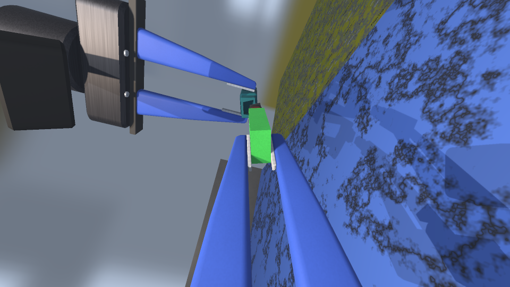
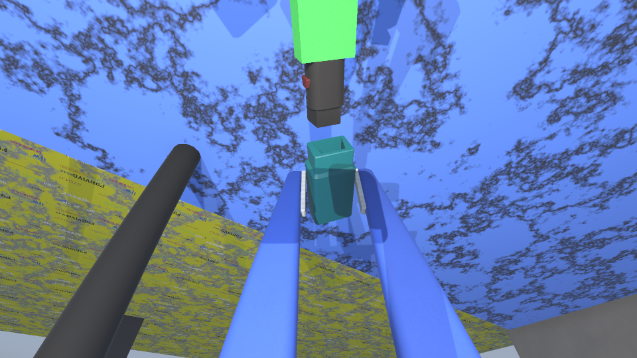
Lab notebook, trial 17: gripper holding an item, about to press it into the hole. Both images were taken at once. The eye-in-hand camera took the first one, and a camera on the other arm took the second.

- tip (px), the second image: [325, 121]
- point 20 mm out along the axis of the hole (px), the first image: [247, 115]
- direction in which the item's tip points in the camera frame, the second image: [0.04, 0.78, 0.62]
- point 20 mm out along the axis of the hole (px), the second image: [330, 102]
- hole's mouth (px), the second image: [330, 145]
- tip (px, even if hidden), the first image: [254, 110]
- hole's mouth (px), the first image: [248, 108]
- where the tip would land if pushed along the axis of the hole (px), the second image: [325, 139]

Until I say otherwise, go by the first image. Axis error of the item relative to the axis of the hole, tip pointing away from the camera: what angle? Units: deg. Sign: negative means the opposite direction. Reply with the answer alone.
-0.1

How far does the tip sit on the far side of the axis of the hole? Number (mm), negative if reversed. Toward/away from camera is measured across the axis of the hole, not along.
-1
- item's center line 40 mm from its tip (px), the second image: [323, 11]
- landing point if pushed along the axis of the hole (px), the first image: [255, 107]
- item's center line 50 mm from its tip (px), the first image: [258, 135]
